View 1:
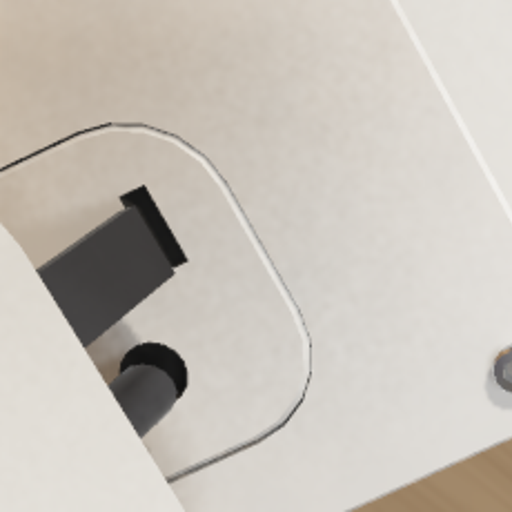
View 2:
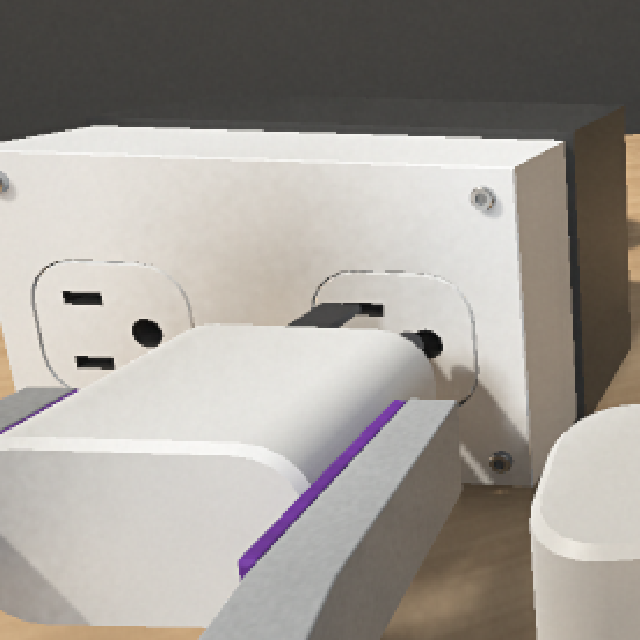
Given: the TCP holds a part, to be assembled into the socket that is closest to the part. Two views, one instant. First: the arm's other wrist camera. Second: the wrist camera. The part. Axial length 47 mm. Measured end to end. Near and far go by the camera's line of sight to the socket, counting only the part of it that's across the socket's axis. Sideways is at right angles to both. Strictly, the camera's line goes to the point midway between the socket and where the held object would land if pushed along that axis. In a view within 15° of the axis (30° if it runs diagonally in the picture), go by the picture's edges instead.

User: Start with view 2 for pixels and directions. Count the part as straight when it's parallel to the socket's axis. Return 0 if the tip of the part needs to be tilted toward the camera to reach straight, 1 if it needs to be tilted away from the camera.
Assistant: 0

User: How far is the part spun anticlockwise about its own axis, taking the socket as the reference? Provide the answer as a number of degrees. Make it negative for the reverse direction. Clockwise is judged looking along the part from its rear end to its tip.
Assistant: -2

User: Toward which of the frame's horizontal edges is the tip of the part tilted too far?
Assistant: Toward the top edge

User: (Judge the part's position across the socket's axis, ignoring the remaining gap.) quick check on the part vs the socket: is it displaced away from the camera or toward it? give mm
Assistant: toward the camera, 1.9 mm

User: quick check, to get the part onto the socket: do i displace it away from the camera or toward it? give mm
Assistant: away from the camera, 1.9 mm

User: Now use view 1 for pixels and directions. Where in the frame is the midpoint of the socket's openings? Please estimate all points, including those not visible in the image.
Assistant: (118, 314)

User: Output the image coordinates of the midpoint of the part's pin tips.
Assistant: (111, 326)

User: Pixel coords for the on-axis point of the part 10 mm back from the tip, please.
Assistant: (34, 390)

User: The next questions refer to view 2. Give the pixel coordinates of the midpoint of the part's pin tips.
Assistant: (375, 341)

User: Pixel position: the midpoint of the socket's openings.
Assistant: (395, 343)

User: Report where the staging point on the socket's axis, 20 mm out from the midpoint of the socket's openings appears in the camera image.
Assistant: (318, 403)

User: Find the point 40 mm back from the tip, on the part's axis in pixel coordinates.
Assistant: (189, 498)

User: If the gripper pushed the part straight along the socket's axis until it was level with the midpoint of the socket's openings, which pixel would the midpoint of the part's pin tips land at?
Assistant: (394, 328)

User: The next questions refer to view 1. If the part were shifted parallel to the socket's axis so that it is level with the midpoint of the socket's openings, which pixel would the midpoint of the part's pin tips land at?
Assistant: (149, 300)
